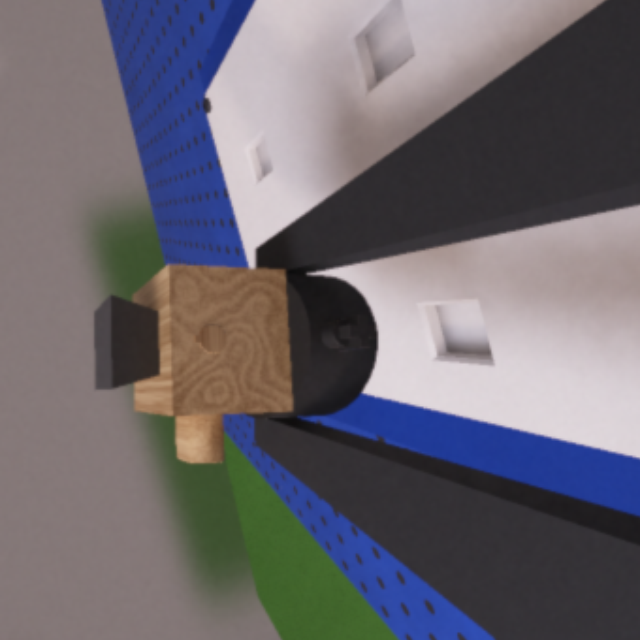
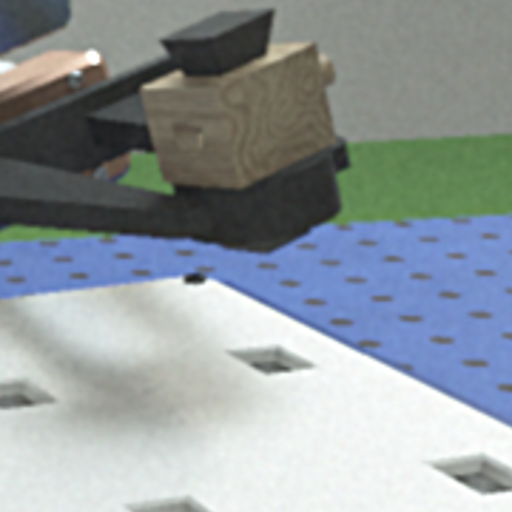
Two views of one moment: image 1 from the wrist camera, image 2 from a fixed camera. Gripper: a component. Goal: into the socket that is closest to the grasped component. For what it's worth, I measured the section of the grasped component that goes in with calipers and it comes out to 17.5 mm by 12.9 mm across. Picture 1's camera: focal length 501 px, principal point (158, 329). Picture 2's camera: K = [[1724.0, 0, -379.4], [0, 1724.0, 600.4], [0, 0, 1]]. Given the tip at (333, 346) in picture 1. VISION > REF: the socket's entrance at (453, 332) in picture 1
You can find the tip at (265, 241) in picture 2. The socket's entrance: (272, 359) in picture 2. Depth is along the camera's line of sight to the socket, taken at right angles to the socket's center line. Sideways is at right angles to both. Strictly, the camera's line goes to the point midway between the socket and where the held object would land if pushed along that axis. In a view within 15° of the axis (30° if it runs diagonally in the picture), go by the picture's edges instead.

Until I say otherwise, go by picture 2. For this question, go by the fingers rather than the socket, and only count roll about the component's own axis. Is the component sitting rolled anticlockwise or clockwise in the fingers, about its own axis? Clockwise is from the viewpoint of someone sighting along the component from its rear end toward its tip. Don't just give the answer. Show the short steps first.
Across its tip, its midline runs from (244, 252) to (287, 231)
Square in the fingers, that would run from (242, 251) to (289, 231)
So it's rolled about 6° anticlockwise
Final answer: anticlockwise
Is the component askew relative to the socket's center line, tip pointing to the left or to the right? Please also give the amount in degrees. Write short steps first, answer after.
Tip at (265, 241)
50 mm back along its center line: (217, 34)
If it were straight, that would be at (291, 20)
The difference has a component of 72.1 px to the left
At about 4.71 px/mm, that's 72.1 / 4.71 = 15.3 mm
Its rear end leans asin(15.3 / 50) = 18° that way, so its tip points to the right
Final answer: 18° right
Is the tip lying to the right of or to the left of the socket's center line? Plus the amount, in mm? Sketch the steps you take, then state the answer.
Tip at (265, 241), socket at (272, 359)
Gap along the axis ≈ 29.6 mm
Pushed straight in, it lands at (251, 361)
Its miss has a component of 19.8 px to the left
Scale that way ≈ 4.35 px/mm
Offset = 19.8 / 4.35 = 4.6 mm
Final answer: 4.6 mm left
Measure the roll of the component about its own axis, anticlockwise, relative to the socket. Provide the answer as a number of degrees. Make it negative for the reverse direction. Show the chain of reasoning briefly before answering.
Across its tip, its midline runs from (244, 252) to (287, 231)
Matched to the socket, that would run from (242, 251) to (289, 231)
So it's rolled about 6° anticlockwise
Final answer: 6
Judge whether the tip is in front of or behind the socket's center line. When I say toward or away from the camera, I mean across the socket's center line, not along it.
in front
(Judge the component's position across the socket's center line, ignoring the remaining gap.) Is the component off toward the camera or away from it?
toward
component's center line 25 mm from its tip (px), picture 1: (230, 346)
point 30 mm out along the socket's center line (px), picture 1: (337, 369)
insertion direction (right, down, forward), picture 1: [0.95, -0.28, 0.14]
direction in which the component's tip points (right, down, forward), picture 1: [0.96, 0.01, 0.27]
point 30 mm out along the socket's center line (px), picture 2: (286, 237)
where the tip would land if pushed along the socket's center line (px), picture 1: (447, 310)
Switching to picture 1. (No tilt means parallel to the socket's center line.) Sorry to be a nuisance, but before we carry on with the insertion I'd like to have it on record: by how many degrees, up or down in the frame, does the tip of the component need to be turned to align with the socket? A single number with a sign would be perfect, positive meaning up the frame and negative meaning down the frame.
+15°
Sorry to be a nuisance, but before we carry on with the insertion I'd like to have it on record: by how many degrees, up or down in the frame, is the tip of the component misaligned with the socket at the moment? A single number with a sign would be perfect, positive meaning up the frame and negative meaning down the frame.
-15°
